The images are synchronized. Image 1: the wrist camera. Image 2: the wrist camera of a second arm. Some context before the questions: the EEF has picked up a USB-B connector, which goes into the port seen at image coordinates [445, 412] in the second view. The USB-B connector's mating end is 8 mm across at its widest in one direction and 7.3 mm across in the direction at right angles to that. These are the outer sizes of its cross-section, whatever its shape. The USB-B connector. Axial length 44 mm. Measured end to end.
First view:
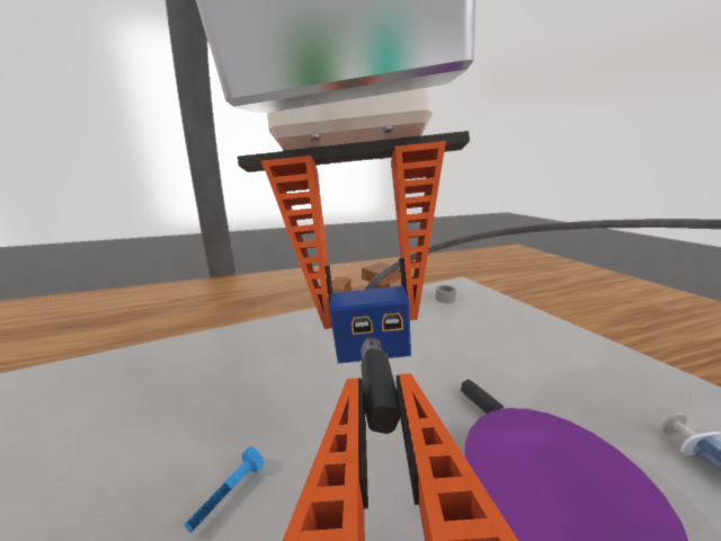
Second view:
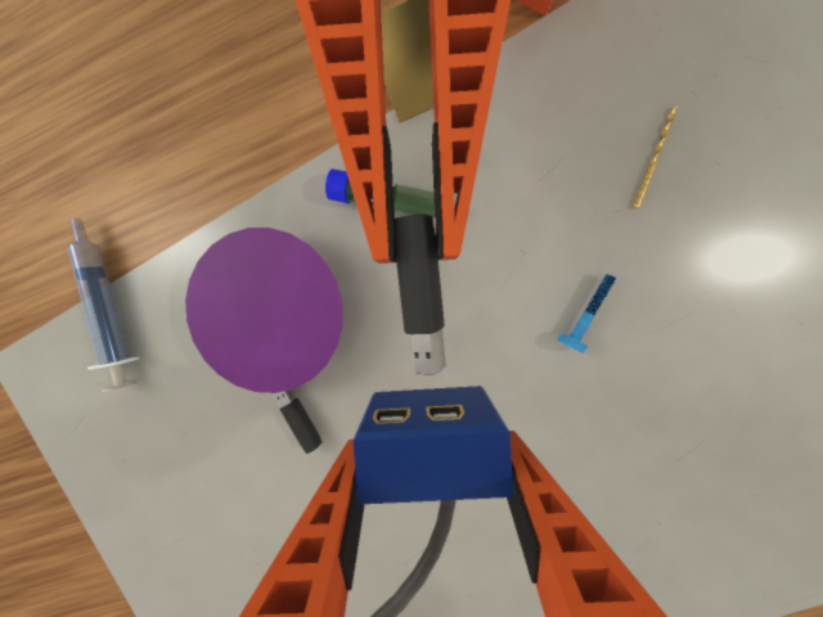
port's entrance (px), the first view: (361, 325)
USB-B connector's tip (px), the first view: (371, 344)
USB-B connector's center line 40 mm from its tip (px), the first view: (383, 411)
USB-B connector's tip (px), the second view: (429, 370)
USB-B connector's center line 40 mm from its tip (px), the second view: (414, 231)
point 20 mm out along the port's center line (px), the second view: (440, 342)
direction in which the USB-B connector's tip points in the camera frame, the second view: [0.11, 0.99, 0.12]
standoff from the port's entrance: 11 mm
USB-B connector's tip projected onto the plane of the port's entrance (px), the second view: (431, 407)
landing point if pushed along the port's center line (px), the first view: (370, 331)
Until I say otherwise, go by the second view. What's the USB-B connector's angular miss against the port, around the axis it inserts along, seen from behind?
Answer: 23 degrees clockwise
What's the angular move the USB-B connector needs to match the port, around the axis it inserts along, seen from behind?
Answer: 23 degrees counterclockwise
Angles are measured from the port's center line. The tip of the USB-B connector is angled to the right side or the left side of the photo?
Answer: It is angled to the right side.
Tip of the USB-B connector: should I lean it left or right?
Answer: Left.
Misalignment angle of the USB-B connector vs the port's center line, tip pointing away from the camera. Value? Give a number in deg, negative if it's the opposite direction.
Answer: 3
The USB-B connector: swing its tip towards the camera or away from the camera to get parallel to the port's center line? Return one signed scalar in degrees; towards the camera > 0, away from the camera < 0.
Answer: 3
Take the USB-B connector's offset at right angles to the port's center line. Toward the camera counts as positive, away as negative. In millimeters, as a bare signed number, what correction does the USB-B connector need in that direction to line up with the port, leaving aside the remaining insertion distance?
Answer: 4
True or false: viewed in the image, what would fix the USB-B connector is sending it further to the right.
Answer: True
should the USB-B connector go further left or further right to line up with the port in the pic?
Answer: further right
